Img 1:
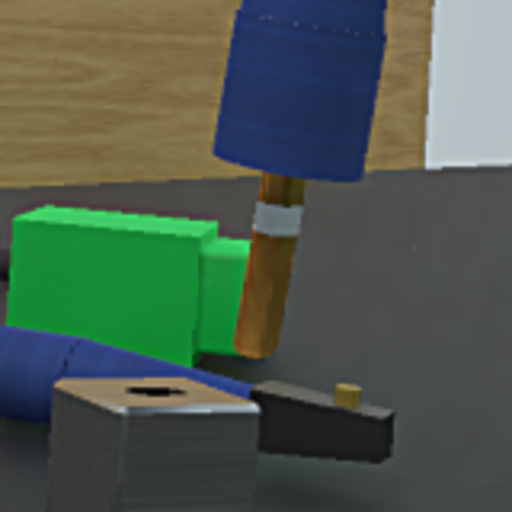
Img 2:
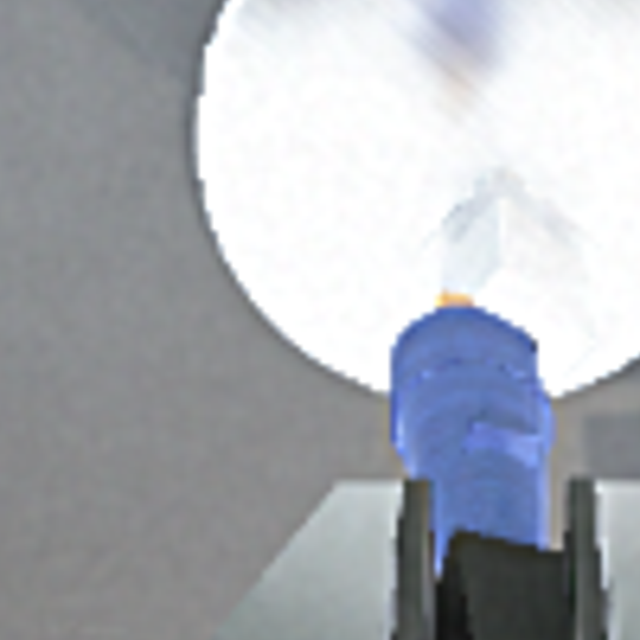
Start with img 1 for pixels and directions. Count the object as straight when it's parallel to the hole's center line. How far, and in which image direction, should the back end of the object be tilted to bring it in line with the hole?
5.8° to the left
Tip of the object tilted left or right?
Left
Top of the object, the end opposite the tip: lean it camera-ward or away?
Away
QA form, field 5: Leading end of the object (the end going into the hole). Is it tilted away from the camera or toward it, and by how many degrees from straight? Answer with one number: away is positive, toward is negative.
4.3°
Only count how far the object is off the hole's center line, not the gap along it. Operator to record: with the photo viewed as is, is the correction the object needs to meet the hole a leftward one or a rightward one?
Leftward
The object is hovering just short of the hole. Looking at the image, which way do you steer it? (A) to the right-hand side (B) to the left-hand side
B
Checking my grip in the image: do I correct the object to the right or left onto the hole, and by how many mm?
Left, 7 mm
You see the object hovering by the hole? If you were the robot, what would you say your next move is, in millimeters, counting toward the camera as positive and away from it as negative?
+4 mm
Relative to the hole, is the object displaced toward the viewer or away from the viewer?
Away from the viewer
